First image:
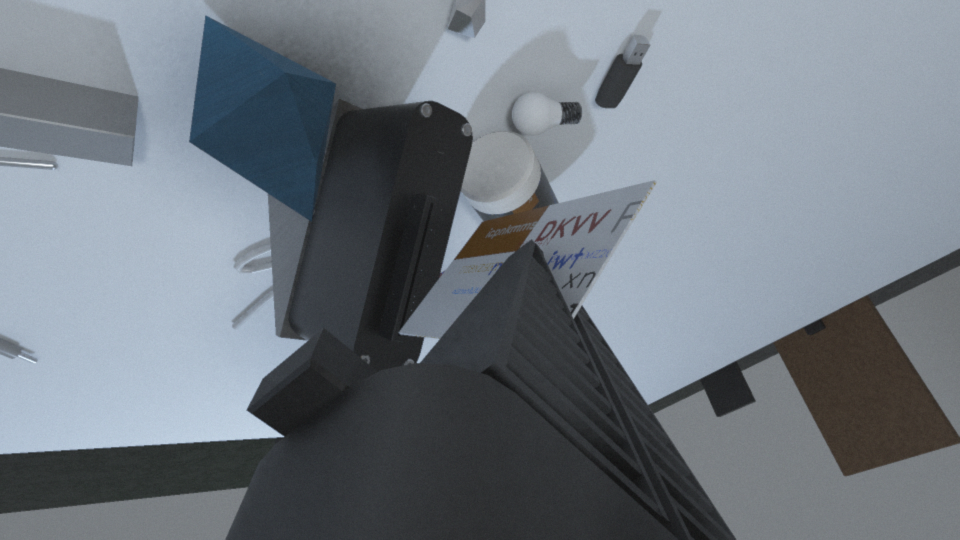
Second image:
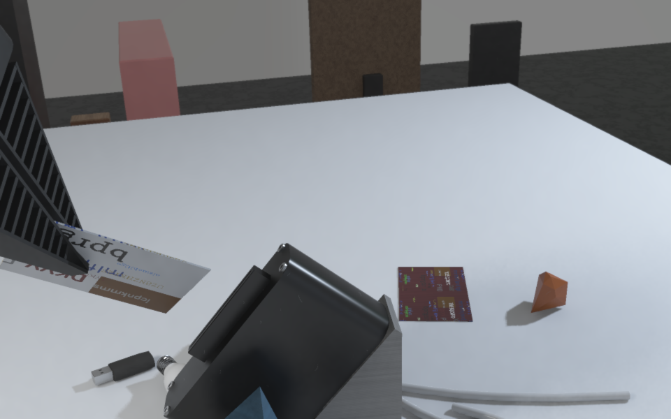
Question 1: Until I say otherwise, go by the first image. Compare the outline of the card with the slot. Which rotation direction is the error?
Clockwise
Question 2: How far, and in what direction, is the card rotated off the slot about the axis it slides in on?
30 degrees clockwise
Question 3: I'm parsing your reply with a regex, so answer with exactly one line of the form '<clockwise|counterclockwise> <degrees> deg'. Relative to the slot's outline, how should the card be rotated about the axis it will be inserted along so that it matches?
counterclockwise 30 deg
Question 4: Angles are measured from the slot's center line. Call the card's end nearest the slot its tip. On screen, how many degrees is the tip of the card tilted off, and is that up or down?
9°, down
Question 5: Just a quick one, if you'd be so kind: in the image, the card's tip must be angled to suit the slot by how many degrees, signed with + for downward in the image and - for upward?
-9°
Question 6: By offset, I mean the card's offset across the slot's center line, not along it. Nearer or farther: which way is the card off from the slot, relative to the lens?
Nearer
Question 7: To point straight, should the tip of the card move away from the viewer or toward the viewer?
toward
